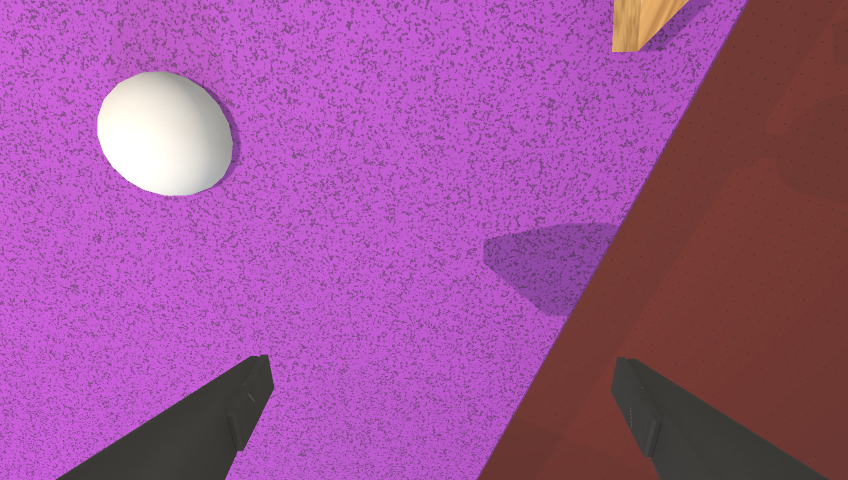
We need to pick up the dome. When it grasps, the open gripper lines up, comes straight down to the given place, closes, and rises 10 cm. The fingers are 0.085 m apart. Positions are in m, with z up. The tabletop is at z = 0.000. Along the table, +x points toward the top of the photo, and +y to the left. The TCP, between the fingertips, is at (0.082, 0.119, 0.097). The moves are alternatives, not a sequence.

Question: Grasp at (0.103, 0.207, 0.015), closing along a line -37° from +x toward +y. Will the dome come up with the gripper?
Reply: No.

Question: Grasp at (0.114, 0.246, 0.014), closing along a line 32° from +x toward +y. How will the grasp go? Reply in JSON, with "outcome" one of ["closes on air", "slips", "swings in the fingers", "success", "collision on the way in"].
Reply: {"outcome": "slips"}
